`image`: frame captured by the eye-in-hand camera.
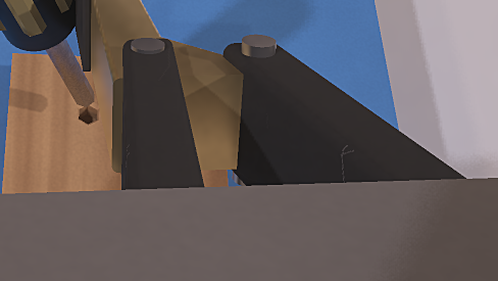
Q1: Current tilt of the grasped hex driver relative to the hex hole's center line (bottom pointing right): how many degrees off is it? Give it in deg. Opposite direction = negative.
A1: +17
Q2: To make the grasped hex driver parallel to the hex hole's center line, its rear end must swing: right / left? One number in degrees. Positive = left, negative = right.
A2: -17
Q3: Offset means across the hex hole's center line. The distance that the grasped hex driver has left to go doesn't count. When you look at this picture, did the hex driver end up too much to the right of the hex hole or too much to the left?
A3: left
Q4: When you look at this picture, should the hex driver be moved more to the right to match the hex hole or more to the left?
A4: right
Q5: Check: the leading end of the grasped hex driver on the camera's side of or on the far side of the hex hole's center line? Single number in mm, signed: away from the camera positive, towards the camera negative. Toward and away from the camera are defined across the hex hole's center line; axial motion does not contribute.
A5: -0.3
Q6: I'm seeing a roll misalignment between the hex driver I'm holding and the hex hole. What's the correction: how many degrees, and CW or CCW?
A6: 5° CW
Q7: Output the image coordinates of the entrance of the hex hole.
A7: (88, 113)
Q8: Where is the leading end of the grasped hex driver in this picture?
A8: (85, 98)
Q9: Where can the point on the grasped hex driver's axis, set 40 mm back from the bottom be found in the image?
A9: (35, 8)
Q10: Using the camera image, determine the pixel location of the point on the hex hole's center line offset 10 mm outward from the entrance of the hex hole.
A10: (90, 95)
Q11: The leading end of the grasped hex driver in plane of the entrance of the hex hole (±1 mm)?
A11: No
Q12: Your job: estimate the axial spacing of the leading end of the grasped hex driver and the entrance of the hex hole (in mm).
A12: 8.6 mm
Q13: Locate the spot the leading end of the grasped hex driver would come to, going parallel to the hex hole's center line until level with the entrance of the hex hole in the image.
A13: (84, 114)
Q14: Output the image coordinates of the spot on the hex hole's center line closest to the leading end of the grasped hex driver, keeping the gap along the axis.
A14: (90, 98)
